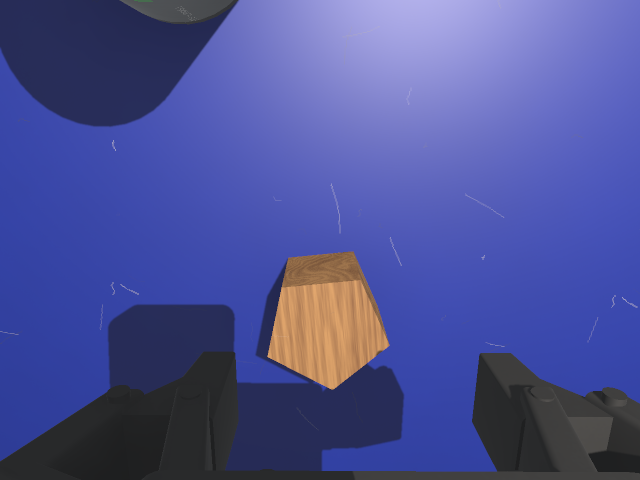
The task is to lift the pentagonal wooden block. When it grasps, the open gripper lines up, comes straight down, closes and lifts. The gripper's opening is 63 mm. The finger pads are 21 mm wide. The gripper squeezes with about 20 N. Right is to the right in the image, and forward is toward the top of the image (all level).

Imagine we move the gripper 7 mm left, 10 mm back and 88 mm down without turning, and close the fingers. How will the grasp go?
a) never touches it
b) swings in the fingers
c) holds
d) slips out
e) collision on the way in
c
